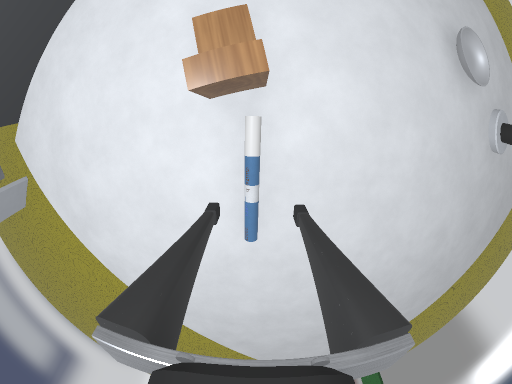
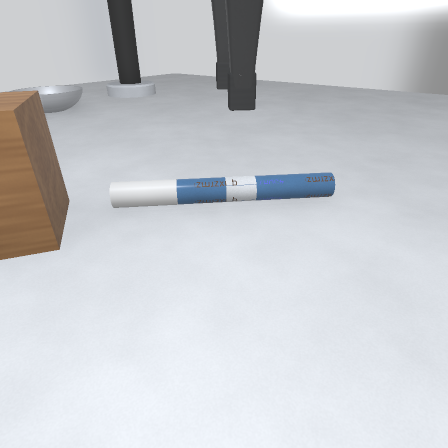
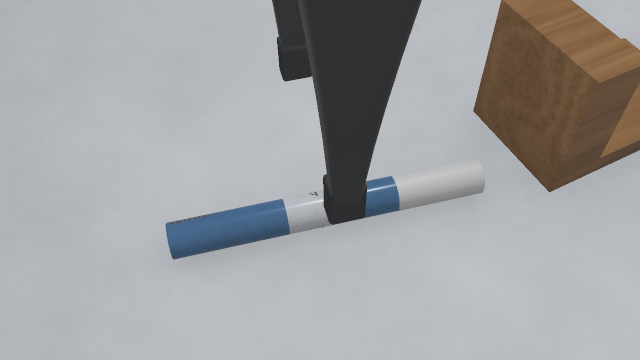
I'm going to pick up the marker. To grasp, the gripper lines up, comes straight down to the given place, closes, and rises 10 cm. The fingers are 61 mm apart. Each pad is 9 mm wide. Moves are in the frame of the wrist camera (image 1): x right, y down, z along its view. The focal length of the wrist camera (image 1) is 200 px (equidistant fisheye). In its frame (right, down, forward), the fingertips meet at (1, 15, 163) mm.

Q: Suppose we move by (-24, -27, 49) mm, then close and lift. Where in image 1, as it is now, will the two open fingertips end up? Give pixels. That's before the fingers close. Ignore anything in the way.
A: (206, 180) and (263, 181)

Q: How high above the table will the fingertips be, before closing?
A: 8 mm

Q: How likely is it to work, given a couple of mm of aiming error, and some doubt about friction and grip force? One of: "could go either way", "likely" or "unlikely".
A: could go either way

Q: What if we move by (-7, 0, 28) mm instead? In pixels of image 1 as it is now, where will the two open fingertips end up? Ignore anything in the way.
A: (218, 206) and (281, 208)

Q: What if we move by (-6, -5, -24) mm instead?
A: (205, 204) and (291, 206)

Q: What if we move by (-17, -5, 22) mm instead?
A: (206, 201) and (271, 203)

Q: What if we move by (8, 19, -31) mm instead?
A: (223, 241) and (311, 242)
